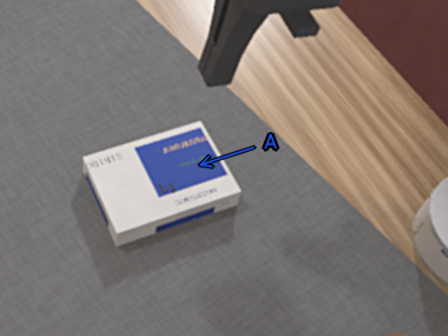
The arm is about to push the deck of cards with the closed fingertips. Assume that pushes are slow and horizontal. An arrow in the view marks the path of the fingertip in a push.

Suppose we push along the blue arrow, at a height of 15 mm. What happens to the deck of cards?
It slides along with almost no turn.
